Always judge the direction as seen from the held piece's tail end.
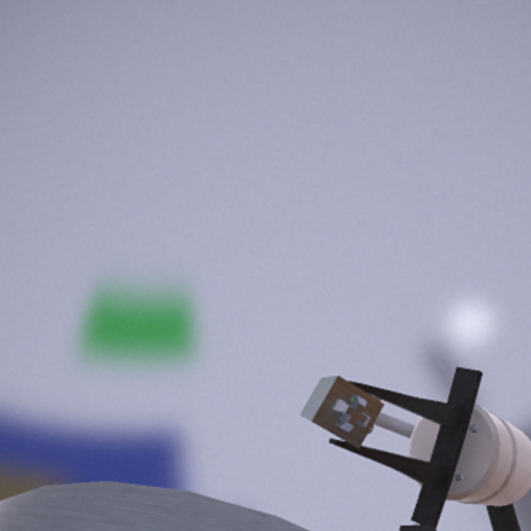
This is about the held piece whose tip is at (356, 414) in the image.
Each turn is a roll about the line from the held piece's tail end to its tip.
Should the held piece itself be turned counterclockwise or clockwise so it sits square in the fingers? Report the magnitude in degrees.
14° clockwise
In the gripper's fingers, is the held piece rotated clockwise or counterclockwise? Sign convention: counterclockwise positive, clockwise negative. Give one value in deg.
14
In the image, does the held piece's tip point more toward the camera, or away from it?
toward
